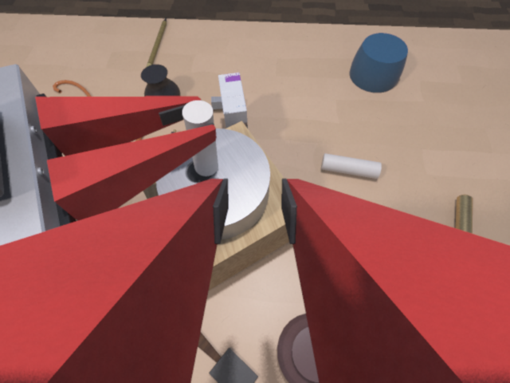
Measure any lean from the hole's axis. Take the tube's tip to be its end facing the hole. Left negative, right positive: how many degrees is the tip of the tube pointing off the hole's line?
-4°

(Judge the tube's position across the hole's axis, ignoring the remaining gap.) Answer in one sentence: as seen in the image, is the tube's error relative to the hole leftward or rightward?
Its error is rightward.

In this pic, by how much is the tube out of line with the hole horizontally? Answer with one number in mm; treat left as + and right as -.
-8 mm

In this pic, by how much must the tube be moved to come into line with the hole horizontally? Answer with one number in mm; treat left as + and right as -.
+8 mm
